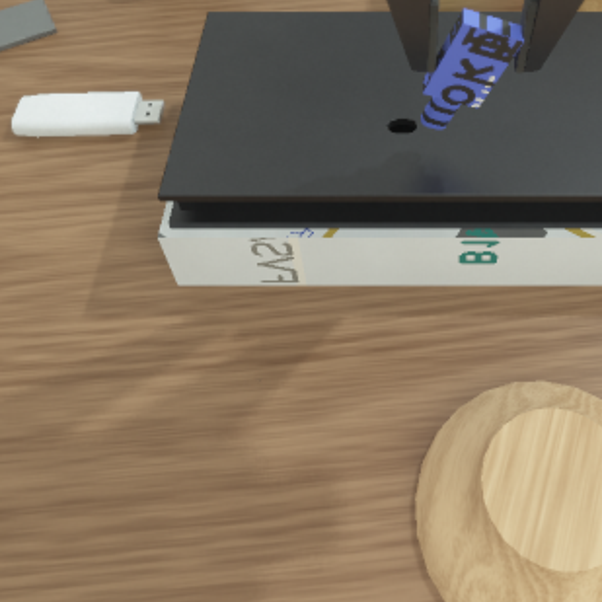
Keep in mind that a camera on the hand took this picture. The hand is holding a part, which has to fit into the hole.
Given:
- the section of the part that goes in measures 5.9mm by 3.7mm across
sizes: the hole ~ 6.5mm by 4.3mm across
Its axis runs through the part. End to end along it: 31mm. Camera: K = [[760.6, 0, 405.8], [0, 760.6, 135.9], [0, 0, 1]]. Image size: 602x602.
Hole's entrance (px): (402, 125)
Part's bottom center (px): (433, 121)
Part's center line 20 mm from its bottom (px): (469, 63)
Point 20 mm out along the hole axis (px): (401, 59)
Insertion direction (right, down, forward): [0.00, 0.67, 0.75]
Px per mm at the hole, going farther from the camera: 3.3
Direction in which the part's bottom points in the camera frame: [-0.32, 0.54, 0.78]
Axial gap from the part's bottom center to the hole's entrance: 8.5 mm
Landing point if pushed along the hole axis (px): (432, 148)

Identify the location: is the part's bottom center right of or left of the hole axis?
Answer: Right

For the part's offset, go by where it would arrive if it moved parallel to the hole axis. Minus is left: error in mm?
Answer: 6.7 mm

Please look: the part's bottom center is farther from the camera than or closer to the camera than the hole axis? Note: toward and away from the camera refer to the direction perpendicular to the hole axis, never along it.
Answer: Closer

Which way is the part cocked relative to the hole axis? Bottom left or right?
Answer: Left

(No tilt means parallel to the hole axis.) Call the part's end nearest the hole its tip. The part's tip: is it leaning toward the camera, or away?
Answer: away

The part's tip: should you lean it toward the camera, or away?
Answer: toward
